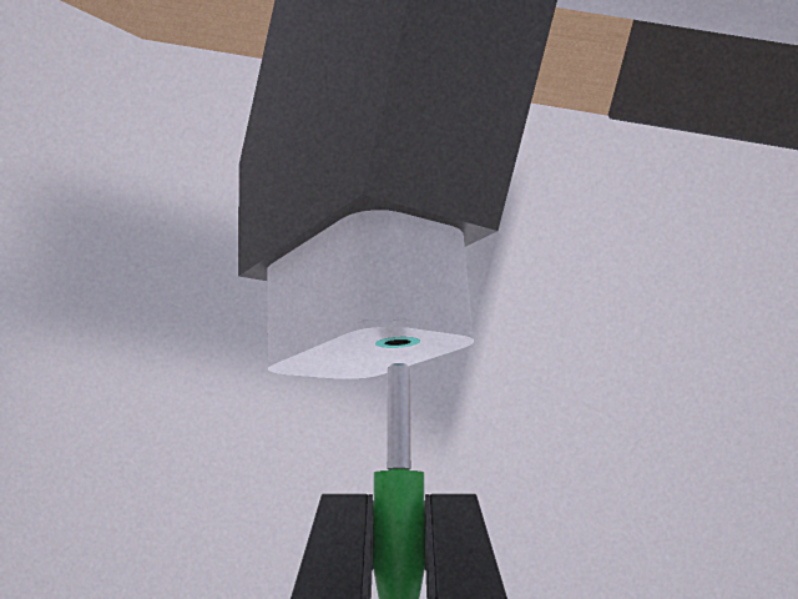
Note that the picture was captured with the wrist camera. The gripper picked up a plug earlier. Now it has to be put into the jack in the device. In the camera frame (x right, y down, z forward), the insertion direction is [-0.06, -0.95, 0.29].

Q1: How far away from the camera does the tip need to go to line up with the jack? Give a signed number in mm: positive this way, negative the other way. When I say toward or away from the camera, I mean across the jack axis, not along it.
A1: -3.5

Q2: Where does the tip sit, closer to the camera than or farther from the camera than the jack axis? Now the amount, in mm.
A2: farther, 3.5 mm

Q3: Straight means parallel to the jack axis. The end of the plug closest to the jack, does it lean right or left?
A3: It leans right.

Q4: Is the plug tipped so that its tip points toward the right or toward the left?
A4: Its tip points toward the right.
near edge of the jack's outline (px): (397, 339)
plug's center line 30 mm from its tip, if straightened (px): (410, 549)
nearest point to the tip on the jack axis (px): (398, 360)
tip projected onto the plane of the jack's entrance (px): (397, 347)
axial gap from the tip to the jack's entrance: 3.1 mm
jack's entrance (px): (397, 342)
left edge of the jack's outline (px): (384, 343)
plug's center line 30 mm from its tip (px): (398, 550)
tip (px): (398, 364)
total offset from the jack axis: 3.5 mm
